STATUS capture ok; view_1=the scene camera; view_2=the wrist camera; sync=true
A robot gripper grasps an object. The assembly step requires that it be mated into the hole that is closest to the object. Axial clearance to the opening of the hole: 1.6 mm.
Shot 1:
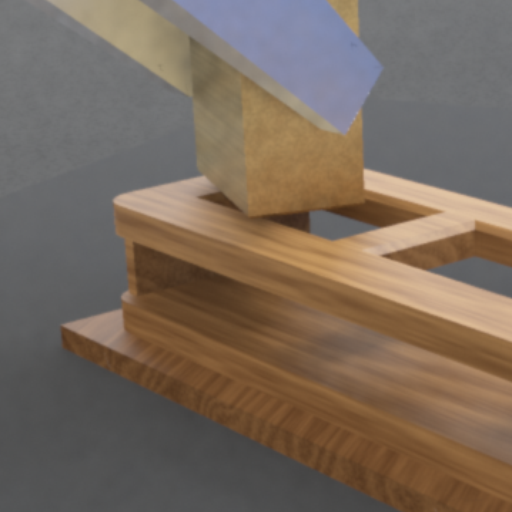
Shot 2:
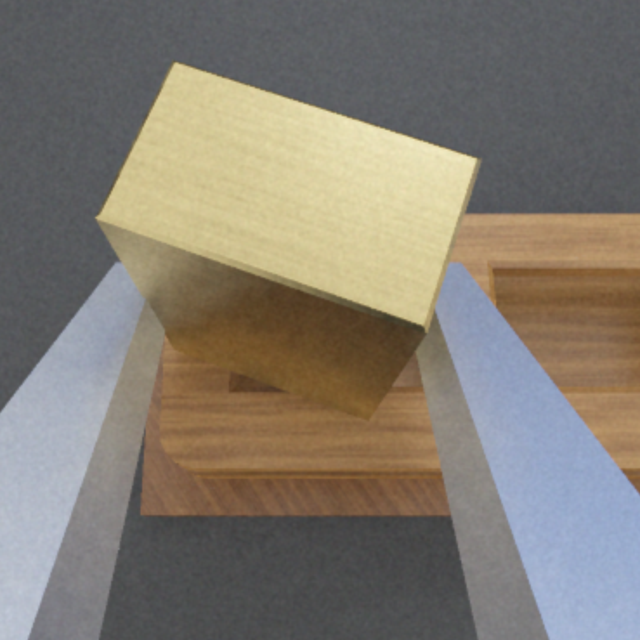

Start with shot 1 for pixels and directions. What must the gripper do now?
Twist the object 20 deg counterclockwise, as seen from its top. Shift the object 7 mm right and 7 mm toward the camera. Then guide it straight in.
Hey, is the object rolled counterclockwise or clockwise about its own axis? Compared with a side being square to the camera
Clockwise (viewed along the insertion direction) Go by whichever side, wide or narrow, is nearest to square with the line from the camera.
counterclockwise
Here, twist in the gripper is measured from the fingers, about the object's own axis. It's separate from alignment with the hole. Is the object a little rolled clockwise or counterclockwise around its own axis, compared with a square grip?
clockwise
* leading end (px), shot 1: [277, 188]
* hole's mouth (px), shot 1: [317, 204]
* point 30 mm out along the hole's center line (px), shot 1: [310, 44]
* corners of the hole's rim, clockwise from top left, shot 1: [204, 197], [303, 174], [436, 211], [333, 238]
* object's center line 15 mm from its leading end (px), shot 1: [273, 111]
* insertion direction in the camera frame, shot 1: [0.04, 0.94, 0.33]
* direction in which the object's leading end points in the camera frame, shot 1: [0.04, 0.94, 0.33]
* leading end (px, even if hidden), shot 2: [290, 331]
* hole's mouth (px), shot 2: [341, 324]
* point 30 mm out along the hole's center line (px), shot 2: [354, 273]
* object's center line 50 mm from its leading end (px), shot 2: [291, 233]
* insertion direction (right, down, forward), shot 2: [0.00, 0.34, 0.94]
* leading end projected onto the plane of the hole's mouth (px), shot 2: [290, 333]
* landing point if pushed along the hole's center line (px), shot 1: [278, 196]
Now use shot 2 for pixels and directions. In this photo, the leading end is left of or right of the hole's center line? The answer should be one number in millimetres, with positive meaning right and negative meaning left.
-10
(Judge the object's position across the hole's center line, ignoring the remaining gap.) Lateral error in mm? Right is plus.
-10 mm
